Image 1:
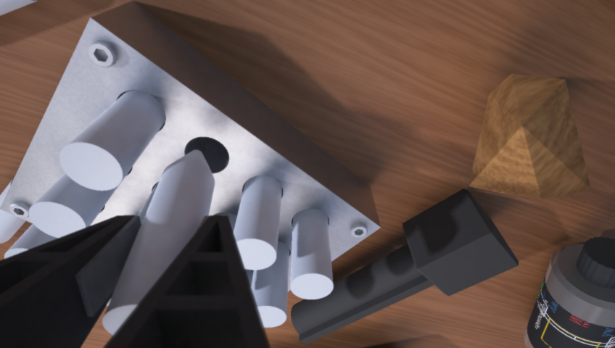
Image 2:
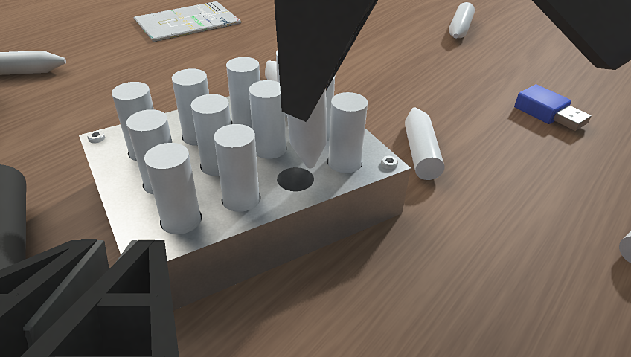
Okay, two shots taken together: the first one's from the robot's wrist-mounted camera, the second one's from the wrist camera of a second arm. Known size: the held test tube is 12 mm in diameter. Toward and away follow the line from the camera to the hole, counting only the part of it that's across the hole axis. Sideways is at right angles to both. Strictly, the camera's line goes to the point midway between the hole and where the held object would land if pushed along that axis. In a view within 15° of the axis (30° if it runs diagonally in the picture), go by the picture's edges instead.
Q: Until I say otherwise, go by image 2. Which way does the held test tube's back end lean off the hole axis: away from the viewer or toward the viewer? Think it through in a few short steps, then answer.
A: If it were straight, the held test tube would be seen about 51° from end-on
It's seen about 48° from end-on
Its back end leans 51 - 48 = 3° toward the viewer, so its tip points away from the viewer
Answer: Toward
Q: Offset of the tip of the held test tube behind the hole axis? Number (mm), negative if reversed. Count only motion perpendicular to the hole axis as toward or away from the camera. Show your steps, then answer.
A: Image 2: tip at [310, 165], hole at [295, 179]
Image 1: tip at [196, 154], hole at [207, 155]
Let g be the gap along the axis, d the offset away from image 2's camera, and s the offset to the right in image 2
s ≈ 5.1 mm
In image 2 it looks 4.5 mm out along the axis: 0.76 g + 0.65 d - 0.01 s = 4.5
In image 1 it looks -2.5 mm across the axis (right is positive): -0.68 d - 0.74 s = -2.5
Solving: g = 7.6 mm, d = -1.9 mm
Answer: -1.9
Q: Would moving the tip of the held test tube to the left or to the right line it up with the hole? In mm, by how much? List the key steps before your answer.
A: Tip at [310, 165], hole at [295, 179]
Gap along the axis ≈ 7.6 mm
Pushed straight in, it lands at [310, 182]
Its miss has a component of 14.6 px to the right
Scale that way ≈ 2.9 px/mm
Offset = 14.6 / 2.9 = 5.0 mm
Answer: Left, 5.0 mm
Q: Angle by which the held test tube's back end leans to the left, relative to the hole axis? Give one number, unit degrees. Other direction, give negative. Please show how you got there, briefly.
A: Tip at [310, 165]
10 mm back along its center line: [308, 142]
If it were straight, that would be at [310, 140]
The difference has a component of 2.1 px to the left
At about 3.13 px/mm, that's 2.1 / 3.13 = 0.7 mm
Its back end leans asin(0.7 / 10) = 4° that way, so its tip points to the right
Answer: +4
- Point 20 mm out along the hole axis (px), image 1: [187, 201]
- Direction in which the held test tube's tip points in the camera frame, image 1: [-0.09, -0.62, 0.78]
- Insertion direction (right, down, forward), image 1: [-0.01, -0.59, 0.81]
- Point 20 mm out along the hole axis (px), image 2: [295, 131]
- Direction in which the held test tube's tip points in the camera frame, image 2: [0.05, 0.72, 0.69]
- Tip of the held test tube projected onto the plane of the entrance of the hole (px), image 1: [204, 139]
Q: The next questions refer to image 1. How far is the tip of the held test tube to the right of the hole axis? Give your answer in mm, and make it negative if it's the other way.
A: -2.6
